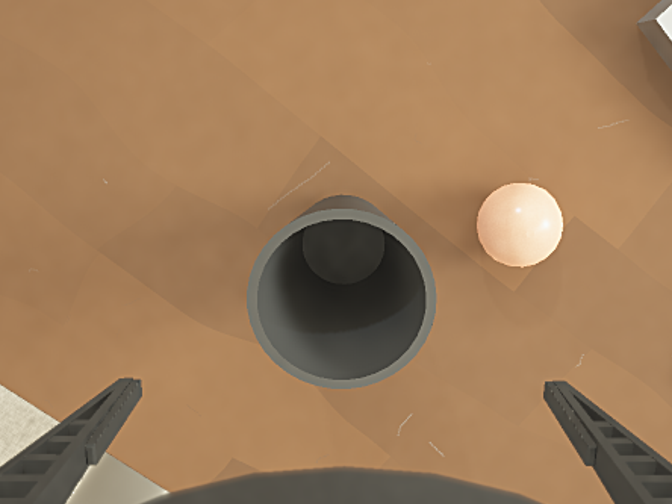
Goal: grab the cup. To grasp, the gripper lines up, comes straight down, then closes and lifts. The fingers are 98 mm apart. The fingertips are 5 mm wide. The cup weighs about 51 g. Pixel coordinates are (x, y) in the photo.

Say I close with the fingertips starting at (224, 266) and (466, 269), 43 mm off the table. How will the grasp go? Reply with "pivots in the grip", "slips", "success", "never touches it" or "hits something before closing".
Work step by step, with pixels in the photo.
Way in: clear.
The fingers overlap it by 46 mm from their tips.
Width at the pads: 60 mm
Once gripped, the pads press on it head-on.
Weight: about 51 g
Center of mass: (343, 266), 0 mm horizontally from the middle of where it's gripped
The pads can hold that.
Answer: success
